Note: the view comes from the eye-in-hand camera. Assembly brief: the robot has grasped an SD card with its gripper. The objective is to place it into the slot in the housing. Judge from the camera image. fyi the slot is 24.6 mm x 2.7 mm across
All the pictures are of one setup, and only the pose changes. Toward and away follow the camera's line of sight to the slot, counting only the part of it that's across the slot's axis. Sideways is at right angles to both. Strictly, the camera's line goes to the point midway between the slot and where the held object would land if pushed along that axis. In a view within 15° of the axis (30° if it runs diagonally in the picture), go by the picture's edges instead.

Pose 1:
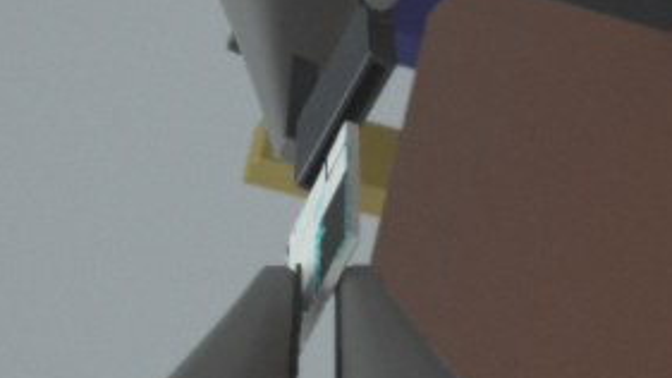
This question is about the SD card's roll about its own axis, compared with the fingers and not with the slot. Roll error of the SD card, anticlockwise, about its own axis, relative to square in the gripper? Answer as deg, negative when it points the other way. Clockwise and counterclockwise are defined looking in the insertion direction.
-23

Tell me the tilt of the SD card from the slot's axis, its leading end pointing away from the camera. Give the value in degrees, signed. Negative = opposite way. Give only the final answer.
0

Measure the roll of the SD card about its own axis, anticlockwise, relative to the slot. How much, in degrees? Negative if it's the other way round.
4

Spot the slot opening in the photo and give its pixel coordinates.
x=344, y=127

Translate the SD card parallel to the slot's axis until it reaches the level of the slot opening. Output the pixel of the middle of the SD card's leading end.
x=322, y=163

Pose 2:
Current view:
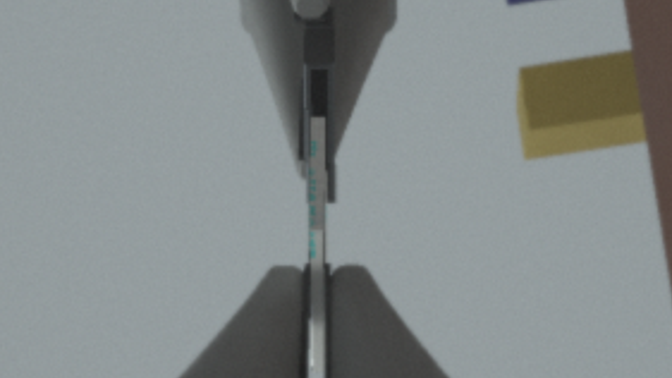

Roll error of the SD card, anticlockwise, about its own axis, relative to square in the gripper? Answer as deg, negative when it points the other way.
0

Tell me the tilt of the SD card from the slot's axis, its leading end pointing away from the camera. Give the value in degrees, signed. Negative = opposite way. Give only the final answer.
0

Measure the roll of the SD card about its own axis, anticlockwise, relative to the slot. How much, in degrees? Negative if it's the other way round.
0

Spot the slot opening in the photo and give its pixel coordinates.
x=320, y=136

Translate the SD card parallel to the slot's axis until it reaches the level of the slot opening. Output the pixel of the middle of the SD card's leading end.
x=320, y=136

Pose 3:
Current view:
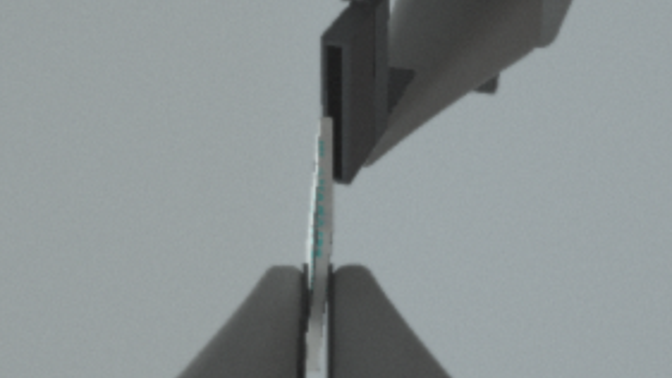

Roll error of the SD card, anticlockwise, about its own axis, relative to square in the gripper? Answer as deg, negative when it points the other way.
-5

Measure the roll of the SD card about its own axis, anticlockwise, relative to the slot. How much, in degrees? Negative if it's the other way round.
-5

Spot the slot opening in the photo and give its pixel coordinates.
x=334, y=114

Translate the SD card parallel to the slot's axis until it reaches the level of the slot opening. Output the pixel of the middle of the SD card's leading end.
x=351, y=138

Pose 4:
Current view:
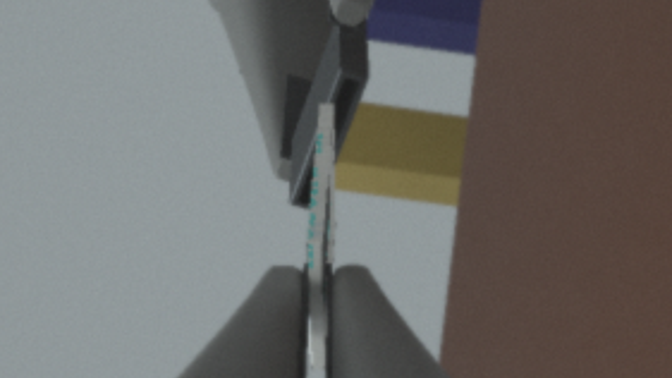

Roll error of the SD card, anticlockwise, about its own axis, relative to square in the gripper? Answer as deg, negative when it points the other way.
0

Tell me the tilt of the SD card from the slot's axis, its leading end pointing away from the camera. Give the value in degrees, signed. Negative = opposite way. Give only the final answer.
-8

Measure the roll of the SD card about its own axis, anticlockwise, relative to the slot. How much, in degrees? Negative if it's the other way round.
19

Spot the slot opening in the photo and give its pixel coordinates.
x=327, y=143

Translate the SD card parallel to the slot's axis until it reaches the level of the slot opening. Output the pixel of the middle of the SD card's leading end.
x=328, y=132

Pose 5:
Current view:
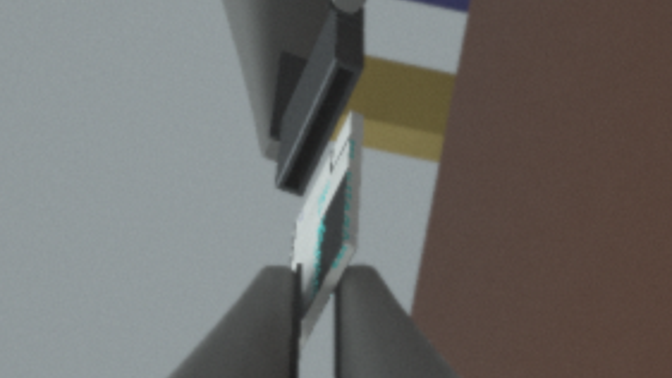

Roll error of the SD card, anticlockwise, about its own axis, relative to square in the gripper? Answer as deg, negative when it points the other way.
-22

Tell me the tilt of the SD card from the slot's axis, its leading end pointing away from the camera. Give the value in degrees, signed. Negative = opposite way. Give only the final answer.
-3

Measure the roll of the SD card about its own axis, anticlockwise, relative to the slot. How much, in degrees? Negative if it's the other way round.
0

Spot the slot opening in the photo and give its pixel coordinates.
x=317, y=131

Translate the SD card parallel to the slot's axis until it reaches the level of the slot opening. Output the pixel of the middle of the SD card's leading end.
x=329, y=132

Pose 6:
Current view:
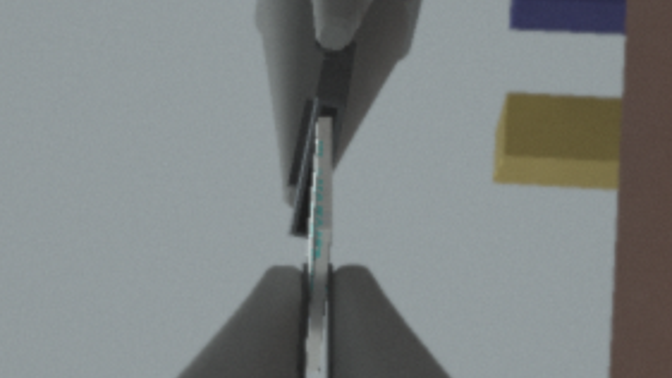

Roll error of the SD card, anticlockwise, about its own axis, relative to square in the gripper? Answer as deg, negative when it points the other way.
-5

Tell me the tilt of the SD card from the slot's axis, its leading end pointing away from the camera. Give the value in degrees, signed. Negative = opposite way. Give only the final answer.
1

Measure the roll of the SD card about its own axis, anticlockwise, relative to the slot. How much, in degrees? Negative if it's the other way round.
6

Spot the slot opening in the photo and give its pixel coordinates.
x=316, y=172

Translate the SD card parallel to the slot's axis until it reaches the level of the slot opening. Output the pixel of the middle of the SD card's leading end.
x=323, y=161

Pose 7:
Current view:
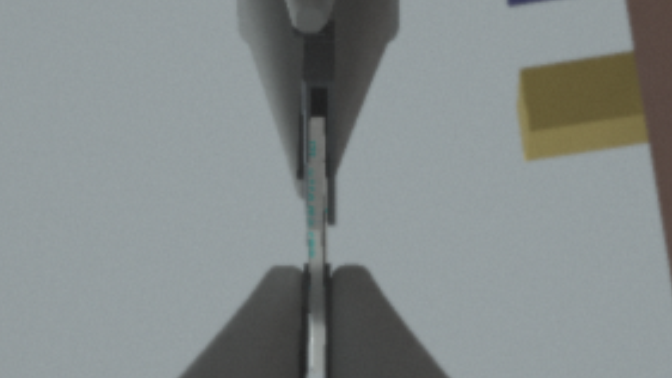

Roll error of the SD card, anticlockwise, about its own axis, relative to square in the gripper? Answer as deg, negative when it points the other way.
1

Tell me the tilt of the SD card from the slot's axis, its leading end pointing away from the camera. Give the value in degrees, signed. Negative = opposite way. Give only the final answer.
0

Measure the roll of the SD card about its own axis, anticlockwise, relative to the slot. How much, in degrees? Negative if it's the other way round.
1

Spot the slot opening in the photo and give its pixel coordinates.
x=319, y=156

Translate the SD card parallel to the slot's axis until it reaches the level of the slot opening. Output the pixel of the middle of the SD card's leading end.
x=319, y=168
